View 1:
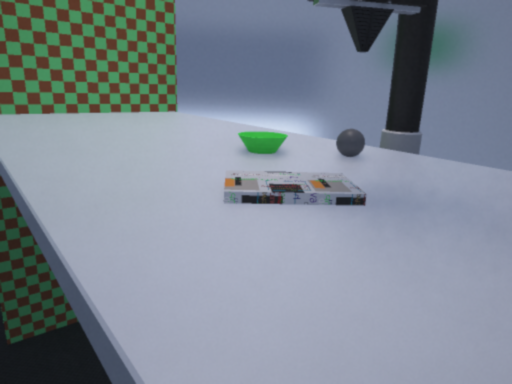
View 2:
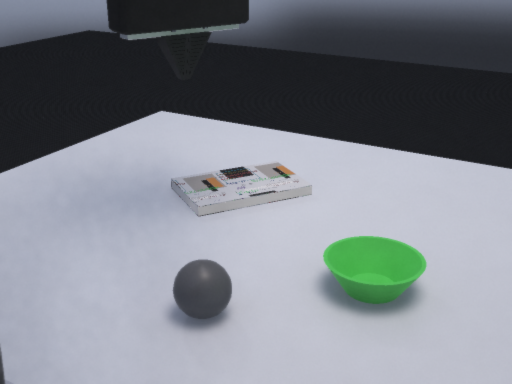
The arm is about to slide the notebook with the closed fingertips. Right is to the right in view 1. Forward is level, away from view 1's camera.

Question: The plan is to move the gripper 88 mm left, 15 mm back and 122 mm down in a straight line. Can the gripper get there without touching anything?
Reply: Yes
